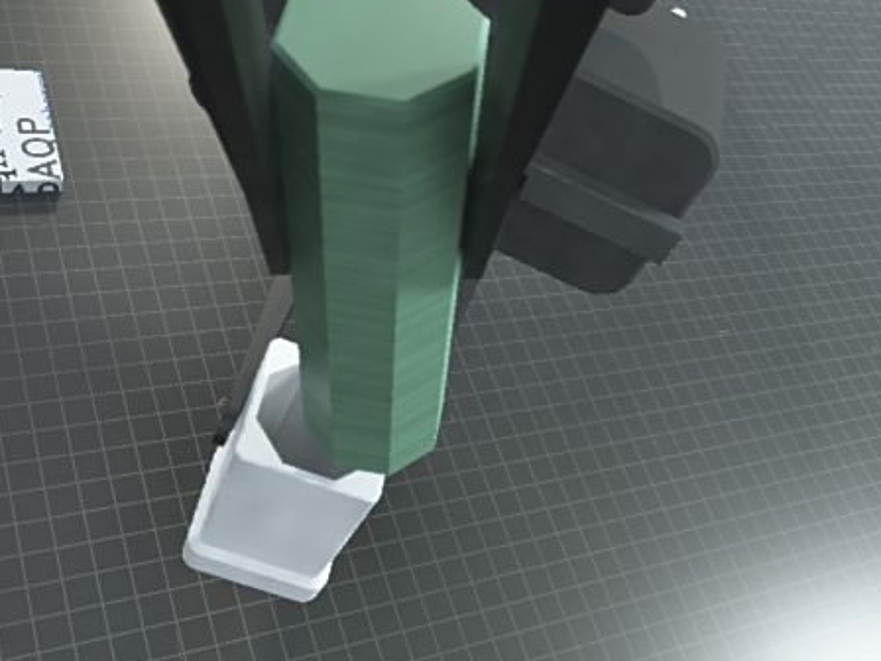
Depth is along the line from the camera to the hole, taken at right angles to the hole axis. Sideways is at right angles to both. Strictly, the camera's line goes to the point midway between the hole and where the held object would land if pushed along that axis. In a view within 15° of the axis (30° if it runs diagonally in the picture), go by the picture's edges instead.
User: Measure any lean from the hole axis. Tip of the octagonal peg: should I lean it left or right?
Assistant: Left.
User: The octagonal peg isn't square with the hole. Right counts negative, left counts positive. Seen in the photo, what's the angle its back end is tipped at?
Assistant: 16°
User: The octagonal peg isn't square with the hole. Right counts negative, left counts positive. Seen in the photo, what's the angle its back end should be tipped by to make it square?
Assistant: -16°
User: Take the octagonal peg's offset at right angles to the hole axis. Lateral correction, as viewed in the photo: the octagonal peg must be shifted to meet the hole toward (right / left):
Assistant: Left
